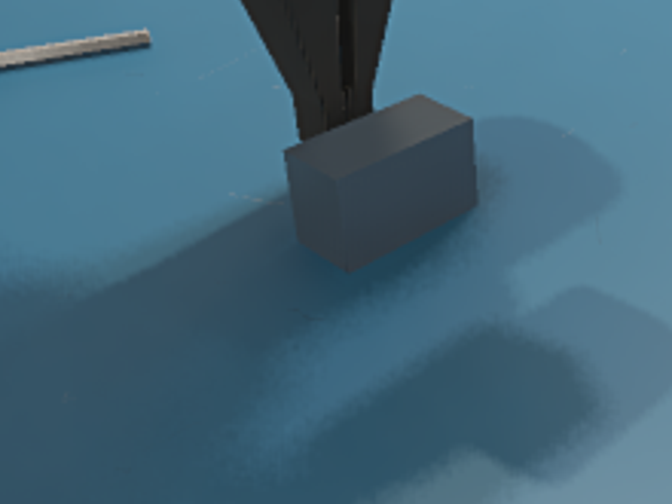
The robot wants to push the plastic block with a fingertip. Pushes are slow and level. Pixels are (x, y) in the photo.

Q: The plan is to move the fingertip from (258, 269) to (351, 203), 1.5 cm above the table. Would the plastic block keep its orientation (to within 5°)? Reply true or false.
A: true
